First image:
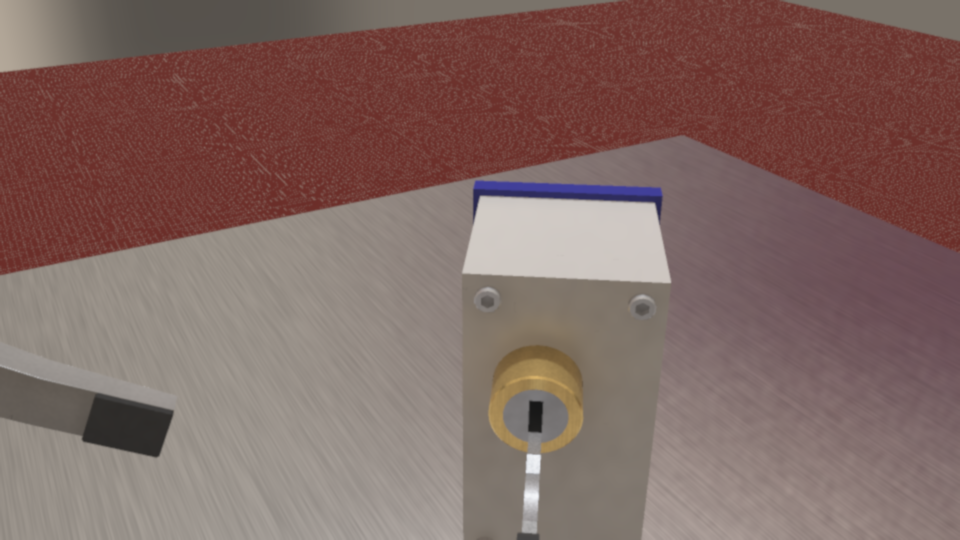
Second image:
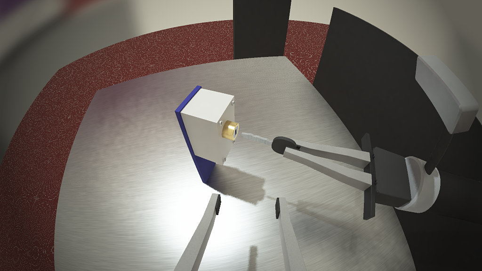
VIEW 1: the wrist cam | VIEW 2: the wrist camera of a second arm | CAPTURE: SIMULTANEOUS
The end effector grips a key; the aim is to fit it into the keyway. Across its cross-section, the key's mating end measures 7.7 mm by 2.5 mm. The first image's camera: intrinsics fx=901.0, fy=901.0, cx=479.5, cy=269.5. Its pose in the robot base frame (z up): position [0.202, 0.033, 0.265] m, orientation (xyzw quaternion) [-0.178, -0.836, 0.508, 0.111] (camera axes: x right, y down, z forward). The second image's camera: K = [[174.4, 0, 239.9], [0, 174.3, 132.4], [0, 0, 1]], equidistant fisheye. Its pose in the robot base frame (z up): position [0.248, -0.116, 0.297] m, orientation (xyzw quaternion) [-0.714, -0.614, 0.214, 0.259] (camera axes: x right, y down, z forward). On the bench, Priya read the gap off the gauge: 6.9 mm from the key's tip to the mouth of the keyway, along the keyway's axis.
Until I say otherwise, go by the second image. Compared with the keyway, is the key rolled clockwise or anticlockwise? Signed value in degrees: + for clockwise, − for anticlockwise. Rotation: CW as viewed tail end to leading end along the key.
0
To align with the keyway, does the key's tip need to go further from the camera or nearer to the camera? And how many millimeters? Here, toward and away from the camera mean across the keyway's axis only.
0.2 mm nearer
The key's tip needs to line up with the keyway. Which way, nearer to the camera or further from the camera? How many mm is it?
0.2 mm nearer
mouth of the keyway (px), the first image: [535, 416]
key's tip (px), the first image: [535, 438]
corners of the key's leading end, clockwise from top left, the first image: [528, 433], [541, 433], [541, 443], [528, 442]
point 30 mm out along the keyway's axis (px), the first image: [529, 517]
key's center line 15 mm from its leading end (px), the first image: [532, 488]
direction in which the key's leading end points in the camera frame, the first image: [0.09, -0.46, 0.88]
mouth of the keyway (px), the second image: [235, 132]
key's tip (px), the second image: [241, 133]
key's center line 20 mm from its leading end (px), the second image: [259, 139]
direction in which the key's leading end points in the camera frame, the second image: [-0.94, -0.28, 0.21]
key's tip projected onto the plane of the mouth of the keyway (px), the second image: [235, 131]
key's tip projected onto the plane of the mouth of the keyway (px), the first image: [536, 417]
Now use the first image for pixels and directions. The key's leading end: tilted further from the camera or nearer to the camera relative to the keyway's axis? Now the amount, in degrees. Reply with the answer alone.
0°
